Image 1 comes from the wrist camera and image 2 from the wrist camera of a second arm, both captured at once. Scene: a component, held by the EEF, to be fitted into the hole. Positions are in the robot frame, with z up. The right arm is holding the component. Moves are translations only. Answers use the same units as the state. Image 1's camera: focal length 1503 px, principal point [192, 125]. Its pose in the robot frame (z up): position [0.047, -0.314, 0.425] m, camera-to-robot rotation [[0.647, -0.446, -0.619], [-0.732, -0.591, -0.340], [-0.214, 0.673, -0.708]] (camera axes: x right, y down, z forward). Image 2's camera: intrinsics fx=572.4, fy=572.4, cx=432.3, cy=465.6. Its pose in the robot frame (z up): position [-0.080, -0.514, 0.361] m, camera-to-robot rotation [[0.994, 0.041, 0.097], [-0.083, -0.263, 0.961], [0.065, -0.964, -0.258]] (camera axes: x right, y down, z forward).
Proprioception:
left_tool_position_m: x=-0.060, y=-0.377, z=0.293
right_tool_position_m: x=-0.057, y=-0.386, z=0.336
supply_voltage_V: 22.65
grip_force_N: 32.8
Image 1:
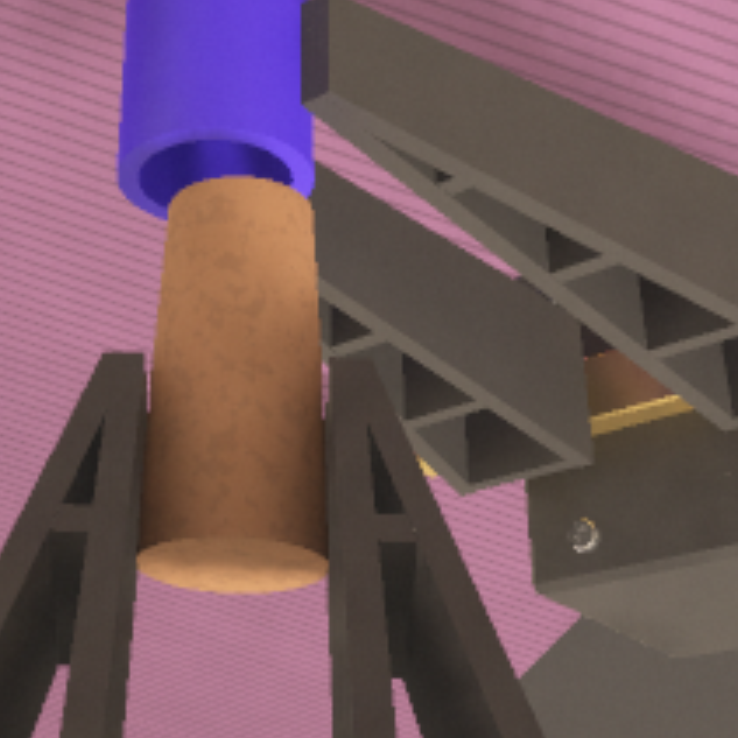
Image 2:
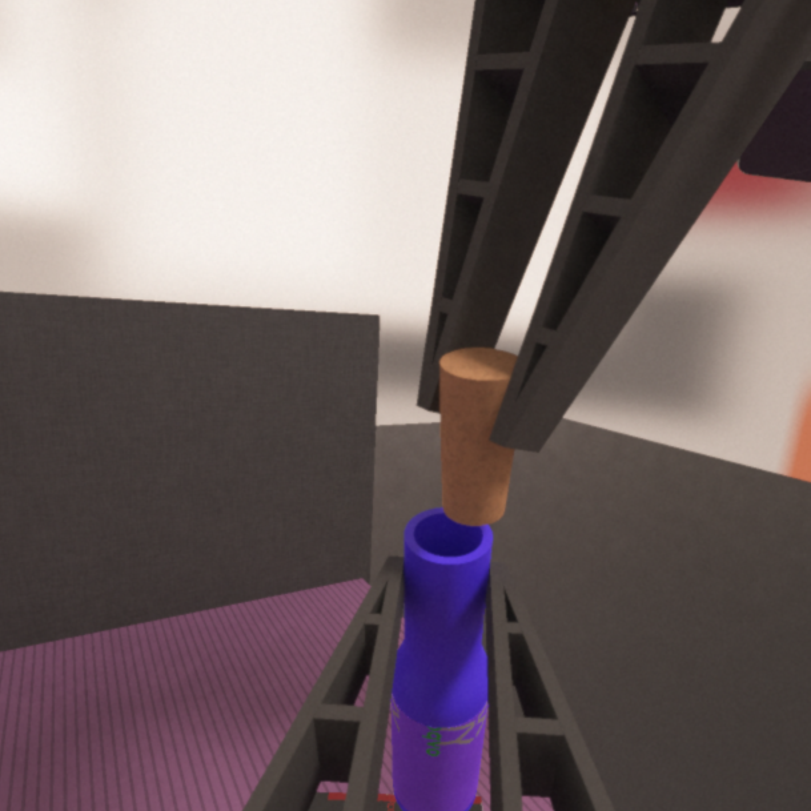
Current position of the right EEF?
x=-0.057, y=-0.386, z=0.336
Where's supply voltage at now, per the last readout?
22.65 V
